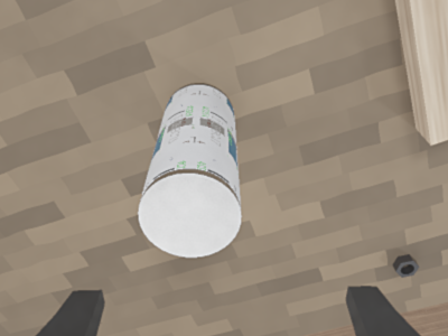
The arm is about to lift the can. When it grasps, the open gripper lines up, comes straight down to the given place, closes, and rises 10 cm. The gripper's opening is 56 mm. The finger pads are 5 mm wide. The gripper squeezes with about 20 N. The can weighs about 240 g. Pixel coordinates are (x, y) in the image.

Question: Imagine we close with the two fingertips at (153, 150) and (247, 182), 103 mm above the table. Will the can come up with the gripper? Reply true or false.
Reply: true
